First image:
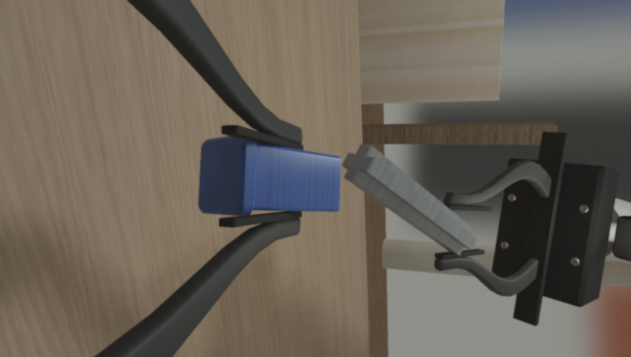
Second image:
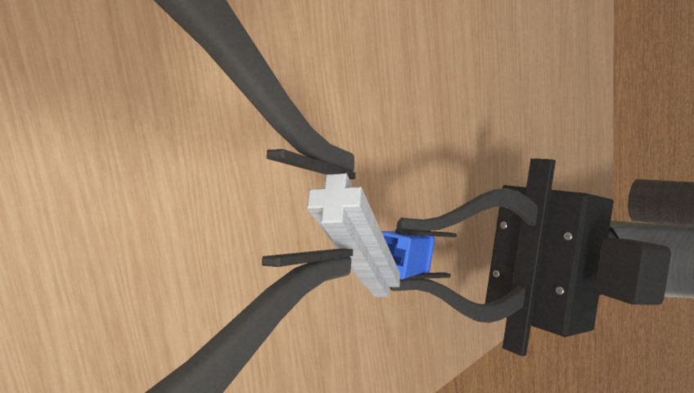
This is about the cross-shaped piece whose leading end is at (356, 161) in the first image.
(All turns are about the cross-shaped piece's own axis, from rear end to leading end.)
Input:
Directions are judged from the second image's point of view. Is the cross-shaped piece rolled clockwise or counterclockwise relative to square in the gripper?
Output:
Counterclockwise
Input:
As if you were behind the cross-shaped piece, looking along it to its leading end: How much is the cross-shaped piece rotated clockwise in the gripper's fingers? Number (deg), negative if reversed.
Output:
-3.5
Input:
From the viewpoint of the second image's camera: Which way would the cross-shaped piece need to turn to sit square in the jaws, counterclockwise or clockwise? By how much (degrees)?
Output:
Clockwise, 3.5°
